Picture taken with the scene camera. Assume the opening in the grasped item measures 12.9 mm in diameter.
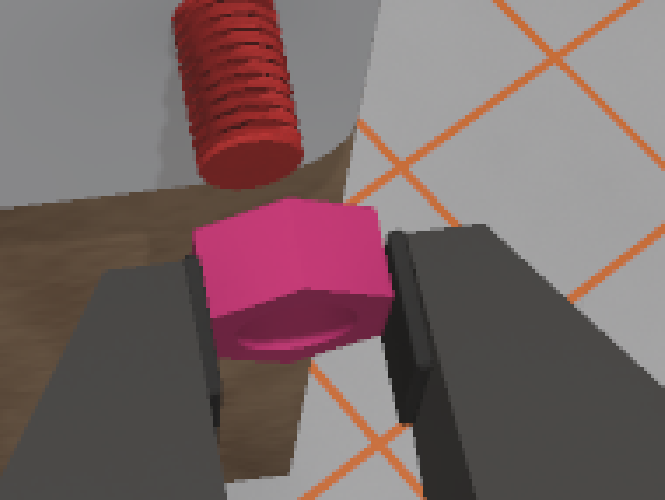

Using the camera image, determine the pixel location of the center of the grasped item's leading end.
[280, 238]

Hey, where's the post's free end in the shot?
[251, 165]

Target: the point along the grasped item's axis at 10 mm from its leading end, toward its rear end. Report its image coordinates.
[296, 325]

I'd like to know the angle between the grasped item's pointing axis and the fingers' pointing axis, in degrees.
3°

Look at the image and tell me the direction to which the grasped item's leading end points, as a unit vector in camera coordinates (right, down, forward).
[-0.13, -0.90, 0.42]

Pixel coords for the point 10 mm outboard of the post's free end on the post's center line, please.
[267, 249]

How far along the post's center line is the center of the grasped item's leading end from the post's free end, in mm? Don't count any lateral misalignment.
8 mm

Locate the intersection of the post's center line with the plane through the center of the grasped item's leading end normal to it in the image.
[263, 230]

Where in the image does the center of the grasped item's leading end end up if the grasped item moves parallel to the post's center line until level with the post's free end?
[268, 173]

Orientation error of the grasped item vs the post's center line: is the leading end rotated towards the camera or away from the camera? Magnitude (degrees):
towards, 3°

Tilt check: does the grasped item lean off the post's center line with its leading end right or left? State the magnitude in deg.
right, 1°
